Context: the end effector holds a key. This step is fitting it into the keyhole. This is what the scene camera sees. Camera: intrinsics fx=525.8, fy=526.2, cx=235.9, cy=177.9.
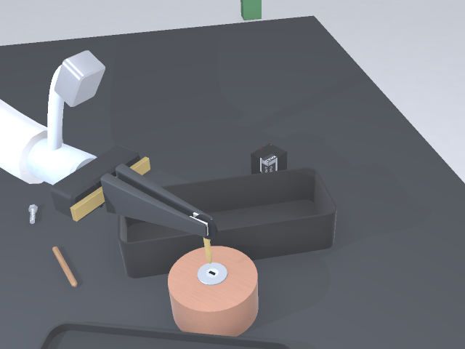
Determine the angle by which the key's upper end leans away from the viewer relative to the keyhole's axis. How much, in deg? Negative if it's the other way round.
-1
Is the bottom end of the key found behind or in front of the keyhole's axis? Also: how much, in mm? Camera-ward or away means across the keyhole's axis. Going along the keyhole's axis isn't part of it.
0.5 mm behind
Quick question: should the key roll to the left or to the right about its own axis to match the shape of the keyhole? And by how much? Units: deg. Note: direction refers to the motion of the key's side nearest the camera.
Unclear from this view: somewhere between 28° left and 23° right. I'd look again from closer, or from another side.
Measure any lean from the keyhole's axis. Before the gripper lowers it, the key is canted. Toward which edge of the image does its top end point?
Left
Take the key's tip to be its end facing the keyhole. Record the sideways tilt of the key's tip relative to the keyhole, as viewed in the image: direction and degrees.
Right, 2°
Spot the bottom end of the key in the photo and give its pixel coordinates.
(210, 262)
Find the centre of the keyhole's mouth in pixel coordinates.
(212, 273)
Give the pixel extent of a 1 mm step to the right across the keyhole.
1.1
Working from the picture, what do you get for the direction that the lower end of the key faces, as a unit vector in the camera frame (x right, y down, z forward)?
[0.07, 0.80, 0.59]
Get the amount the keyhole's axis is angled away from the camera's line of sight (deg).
45
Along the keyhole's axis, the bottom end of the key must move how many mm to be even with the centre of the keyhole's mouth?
13.0 mm
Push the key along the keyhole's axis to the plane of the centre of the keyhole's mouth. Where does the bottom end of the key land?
(211, 272)
